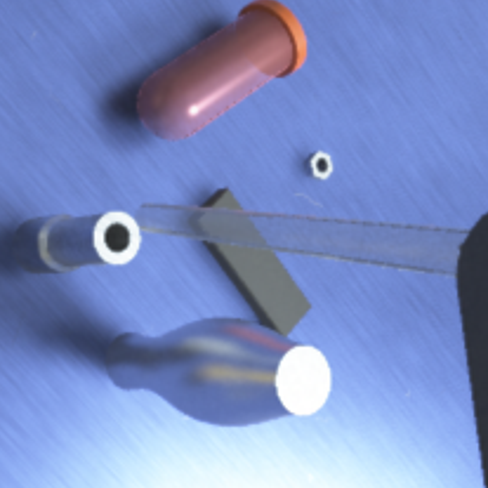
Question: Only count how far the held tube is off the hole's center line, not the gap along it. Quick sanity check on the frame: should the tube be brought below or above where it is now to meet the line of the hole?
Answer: Below

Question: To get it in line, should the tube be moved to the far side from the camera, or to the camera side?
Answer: To the camera side, 2.6 mm.

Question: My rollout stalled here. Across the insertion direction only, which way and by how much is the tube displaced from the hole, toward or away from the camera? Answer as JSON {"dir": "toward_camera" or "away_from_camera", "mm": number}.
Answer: {"dir": "away_from_camera", "mm": 2.6}

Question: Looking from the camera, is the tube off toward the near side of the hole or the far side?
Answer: Far side

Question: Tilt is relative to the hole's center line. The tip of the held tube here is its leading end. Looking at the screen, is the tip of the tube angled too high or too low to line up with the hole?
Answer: Too high

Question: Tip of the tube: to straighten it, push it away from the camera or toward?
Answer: Toward

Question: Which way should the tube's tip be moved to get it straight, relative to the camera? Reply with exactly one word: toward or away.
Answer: toward
